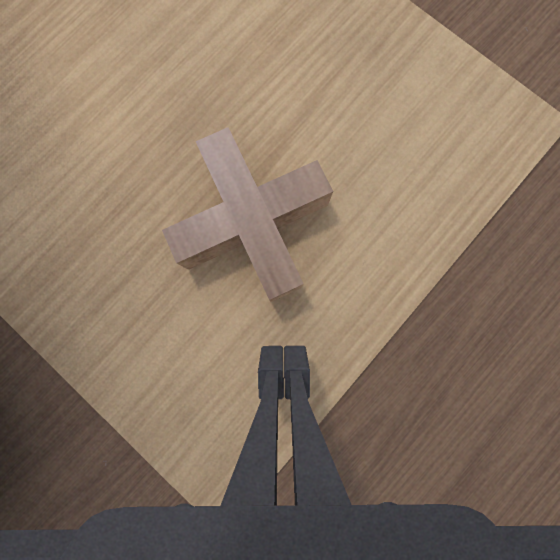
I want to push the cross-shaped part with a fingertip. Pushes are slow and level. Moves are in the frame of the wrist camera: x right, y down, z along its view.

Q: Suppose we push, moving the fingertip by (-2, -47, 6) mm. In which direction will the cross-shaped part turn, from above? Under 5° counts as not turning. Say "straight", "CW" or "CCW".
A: CCW
